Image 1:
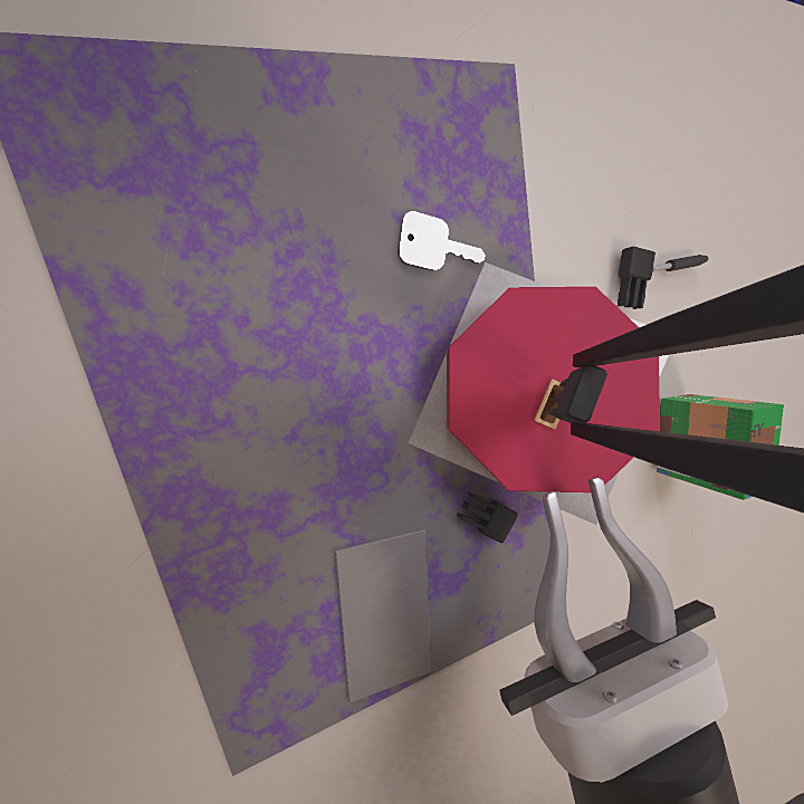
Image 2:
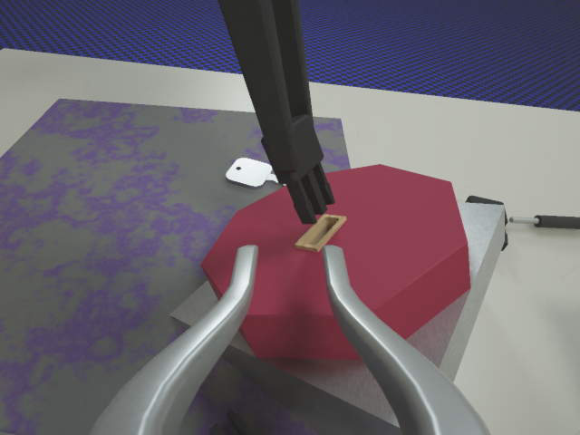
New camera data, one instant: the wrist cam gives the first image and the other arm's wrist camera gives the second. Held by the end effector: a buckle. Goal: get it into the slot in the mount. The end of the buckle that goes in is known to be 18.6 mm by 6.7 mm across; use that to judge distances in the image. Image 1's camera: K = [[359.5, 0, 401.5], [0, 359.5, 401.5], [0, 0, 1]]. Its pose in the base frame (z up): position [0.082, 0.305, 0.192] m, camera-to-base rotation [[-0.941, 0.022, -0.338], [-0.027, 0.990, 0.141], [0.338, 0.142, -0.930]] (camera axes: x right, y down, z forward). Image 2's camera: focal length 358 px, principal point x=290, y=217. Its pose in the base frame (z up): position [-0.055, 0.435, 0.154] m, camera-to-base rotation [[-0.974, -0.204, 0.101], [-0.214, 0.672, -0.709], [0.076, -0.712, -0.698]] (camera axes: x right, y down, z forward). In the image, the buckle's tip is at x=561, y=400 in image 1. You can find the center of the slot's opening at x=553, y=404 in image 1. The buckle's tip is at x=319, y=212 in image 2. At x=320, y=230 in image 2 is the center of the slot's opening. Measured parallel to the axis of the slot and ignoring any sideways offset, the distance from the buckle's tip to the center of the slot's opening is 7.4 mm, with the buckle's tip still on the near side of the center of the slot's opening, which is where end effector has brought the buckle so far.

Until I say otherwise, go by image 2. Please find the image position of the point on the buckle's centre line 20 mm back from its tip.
x=301, y=169
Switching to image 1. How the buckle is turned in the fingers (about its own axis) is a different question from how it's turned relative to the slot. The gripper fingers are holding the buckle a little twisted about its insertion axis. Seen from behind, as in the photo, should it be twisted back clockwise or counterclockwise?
Counterclockwise
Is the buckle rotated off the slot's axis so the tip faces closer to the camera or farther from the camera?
farther
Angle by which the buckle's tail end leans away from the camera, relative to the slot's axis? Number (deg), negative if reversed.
-5.6
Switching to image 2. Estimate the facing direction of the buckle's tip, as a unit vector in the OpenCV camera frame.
[0.37, 0.84, 0.40]
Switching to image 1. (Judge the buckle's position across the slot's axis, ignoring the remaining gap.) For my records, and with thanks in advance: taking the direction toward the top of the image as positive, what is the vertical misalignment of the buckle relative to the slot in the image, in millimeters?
+1.5 mm
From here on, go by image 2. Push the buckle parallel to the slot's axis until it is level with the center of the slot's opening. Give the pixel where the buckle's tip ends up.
x=323, y=227
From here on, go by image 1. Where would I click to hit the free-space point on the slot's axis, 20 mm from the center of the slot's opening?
x=569, y=403
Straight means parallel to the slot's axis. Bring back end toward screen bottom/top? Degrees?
Toward screen bottom, 3.0°
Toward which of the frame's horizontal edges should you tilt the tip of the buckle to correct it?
Toward the top edge
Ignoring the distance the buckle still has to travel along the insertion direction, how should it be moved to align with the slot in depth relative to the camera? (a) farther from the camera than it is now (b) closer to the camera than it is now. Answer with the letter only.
b
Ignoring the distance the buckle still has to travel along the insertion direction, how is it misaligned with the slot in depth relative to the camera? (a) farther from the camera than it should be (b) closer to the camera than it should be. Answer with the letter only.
a
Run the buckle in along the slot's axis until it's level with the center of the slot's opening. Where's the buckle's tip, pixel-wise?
x=555, y=400
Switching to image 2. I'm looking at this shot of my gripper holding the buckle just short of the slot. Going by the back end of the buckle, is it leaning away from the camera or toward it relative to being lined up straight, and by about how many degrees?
Away from the camera, 4.2°
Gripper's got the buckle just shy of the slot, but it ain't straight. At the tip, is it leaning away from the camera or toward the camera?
Toward
